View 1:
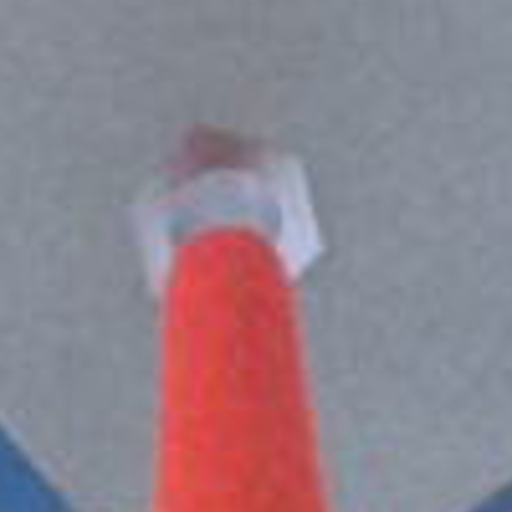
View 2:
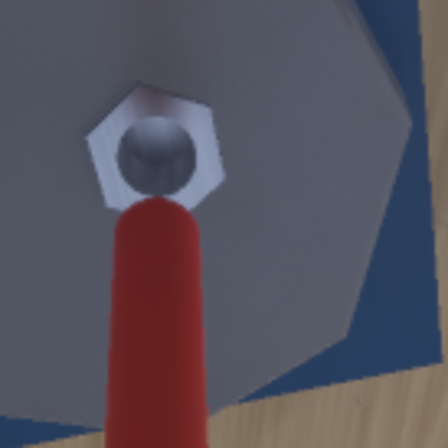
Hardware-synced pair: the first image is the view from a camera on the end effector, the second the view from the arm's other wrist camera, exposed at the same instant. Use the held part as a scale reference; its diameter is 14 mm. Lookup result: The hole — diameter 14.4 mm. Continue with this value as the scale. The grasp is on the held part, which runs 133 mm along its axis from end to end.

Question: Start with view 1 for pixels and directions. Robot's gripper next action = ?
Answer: It's lined up and straight, so push it straight in.
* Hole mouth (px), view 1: [224, 224]
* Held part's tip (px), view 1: [227, 286]
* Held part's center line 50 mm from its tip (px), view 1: [235, 442]
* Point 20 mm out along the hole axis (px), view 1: [226, 267]
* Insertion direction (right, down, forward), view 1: [-0.07, -0.42, 0.90]
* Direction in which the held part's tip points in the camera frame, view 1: [-0.07, -0.42, 0.90]
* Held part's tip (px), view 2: [156, 238]
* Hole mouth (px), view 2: [156, 158]
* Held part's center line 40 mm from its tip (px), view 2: [156, 385]
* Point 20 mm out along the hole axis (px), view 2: [156, 215]
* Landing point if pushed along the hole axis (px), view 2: [157, 158]
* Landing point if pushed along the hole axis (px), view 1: [224, 224]
